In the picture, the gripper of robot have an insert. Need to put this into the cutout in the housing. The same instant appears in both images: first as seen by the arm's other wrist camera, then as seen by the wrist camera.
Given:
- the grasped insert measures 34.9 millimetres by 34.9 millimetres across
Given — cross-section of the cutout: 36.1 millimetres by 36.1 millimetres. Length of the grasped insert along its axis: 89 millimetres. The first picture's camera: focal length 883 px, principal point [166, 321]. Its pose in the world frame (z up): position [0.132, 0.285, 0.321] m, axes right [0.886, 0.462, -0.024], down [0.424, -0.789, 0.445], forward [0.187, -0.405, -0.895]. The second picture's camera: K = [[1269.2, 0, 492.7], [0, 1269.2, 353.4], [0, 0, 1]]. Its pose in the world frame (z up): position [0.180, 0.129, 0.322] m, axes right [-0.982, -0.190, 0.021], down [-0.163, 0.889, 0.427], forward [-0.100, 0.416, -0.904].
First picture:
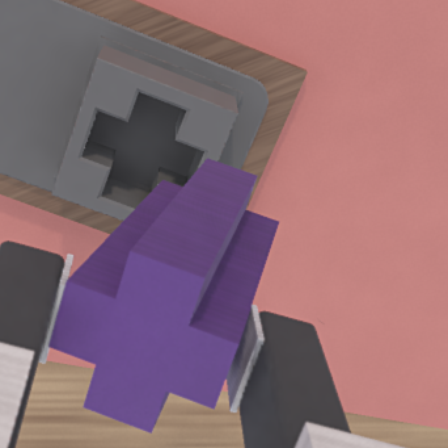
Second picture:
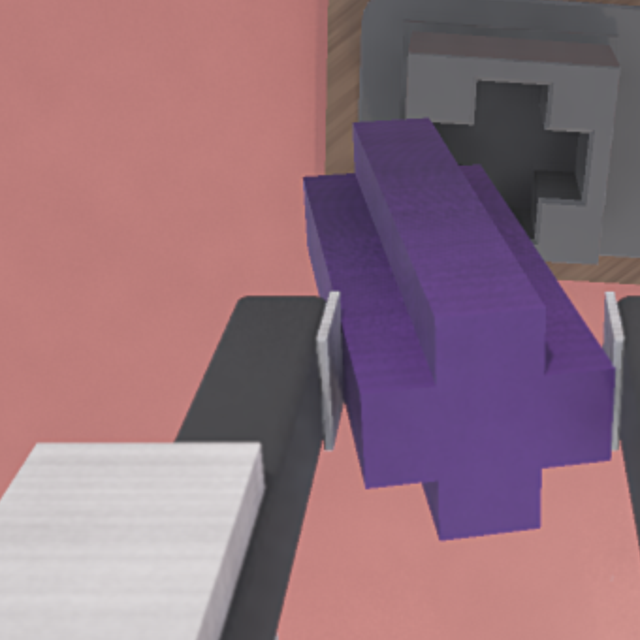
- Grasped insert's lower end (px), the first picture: [212, 224]
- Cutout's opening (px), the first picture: [142, 155]
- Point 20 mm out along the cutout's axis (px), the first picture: [139, 173]
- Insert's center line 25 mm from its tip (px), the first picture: [197, 249]
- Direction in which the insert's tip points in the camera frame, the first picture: [0.20, -0.36, 0.91]
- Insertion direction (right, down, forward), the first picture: [0.02, -0.44, 0.90]
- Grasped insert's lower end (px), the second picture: [393, 206]
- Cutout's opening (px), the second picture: [506, 163]
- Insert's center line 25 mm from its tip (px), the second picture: [414, 253]
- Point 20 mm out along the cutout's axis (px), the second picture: [509, 190]
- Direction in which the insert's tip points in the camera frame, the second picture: [-0.22, -0.44, 0.87]
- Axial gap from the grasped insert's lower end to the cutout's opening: 38 mm
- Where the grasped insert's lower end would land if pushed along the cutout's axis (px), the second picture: [402, 152]
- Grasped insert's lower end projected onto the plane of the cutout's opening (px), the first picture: [210, 183]
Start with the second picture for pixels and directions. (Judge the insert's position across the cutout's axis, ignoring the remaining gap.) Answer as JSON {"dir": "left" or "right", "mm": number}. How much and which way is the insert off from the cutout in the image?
{"dir": "left", "mm": 24}
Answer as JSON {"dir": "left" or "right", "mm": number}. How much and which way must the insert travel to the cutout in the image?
{"dir": "right", "mm": 24}
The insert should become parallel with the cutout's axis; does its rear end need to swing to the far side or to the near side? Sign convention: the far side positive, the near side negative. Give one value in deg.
-1.2
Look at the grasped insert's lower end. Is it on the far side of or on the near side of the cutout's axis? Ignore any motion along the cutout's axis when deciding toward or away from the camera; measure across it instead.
Near side
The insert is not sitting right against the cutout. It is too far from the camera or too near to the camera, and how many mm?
Too near to the camera, by 2 mm.
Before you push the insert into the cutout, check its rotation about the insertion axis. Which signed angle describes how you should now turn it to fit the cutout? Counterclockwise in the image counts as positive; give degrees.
-4.3°
